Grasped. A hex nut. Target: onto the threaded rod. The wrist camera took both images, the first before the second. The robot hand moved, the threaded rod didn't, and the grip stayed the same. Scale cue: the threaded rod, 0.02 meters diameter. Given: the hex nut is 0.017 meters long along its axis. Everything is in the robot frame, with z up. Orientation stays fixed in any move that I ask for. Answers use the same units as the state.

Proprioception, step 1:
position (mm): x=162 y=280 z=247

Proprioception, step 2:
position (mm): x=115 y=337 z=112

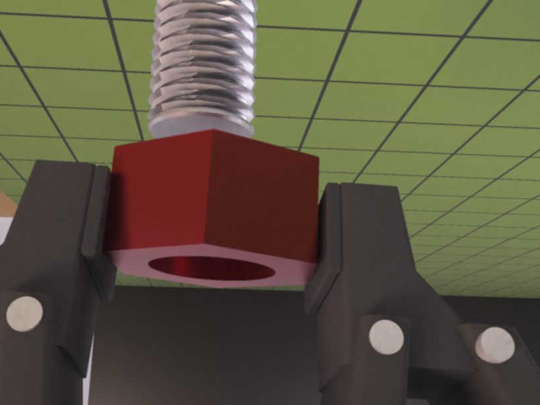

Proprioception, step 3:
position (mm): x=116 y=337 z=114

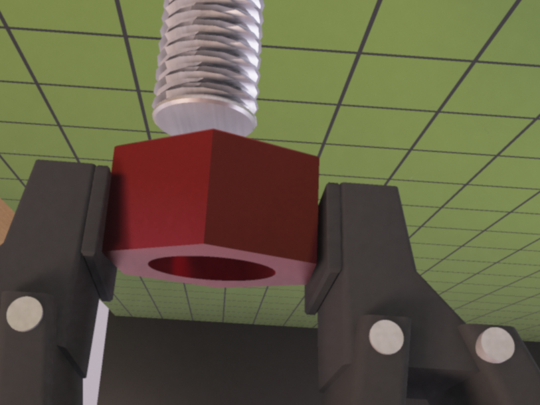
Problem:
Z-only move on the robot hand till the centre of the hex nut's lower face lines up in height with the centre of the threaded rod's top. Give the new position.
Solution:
x=116 y=337 z=102

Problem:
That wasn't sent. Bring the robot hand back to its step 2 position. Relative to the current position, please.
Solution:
x=-1 y=0 z=-2
